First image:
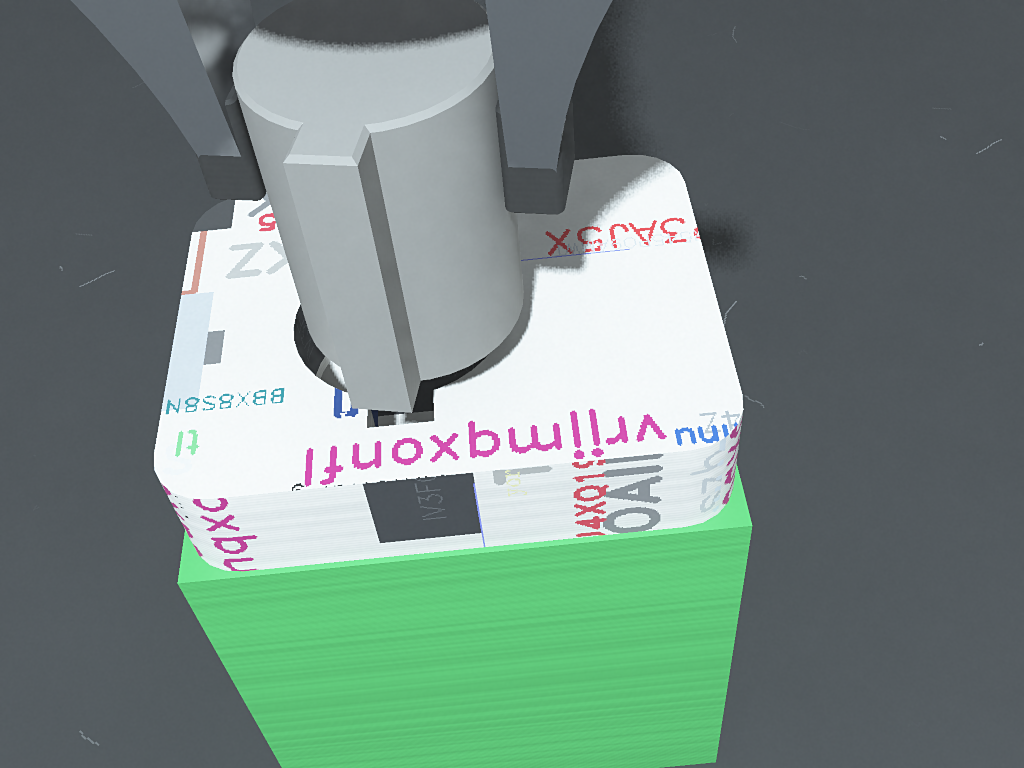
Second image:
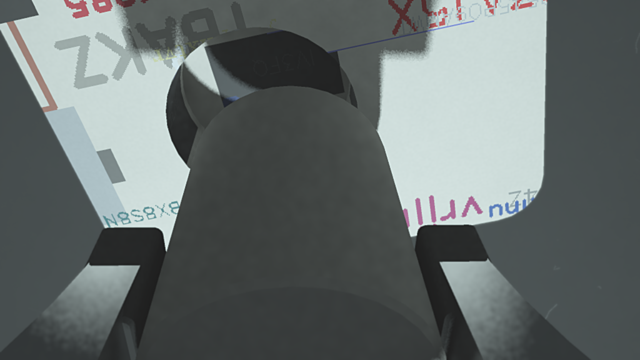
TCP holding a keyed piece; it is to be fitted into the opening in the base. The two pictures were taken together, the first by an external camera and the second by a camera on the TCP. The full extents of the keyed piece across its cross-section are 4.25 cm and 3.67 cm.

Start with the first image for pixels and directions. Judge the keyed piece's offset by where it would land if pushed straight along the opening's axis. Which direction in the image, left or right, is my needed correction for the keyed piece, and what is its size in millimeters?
Left, 3.1 mm
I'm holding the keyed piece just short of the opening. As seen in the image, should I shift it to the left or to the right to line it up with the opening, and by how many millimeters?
To the left, 3.1 mm
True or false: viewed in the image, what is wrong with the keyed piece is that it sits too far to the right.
True
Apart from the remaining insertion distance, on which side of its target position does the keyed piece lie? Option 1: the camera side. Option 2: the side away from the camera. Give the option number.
1
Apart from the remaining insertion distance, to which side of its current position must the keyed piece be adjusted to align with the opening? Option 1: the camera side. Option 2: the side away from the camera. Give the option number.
2
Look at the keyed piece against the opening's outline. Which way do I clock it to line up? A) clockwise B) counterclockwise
B
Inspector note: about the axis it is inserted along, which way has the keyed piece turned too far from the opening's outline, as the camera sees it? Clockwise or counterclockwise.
clockwise
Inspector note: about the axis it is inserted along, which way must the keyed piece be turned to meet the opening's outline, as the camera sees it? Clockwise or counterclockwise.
counterclockwise
